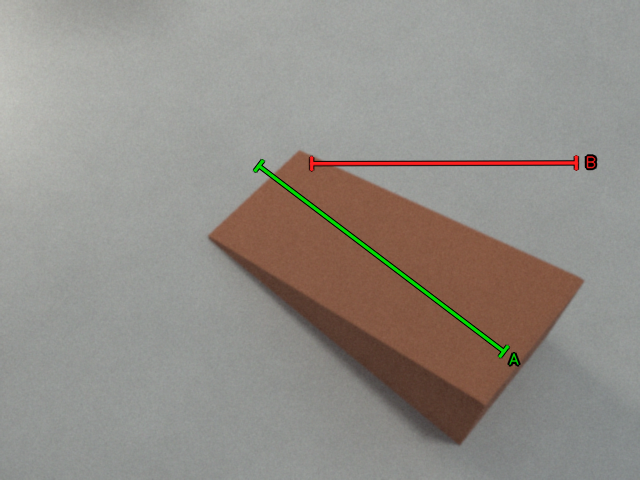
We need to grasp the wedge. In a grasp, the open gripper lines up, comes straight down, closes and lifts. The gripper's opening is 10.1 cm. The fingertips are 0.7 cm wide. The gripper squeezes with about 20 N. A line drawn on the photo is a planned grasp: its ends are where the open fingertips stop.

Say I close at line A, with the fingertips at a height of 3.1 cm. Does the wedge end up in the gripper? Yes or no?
No
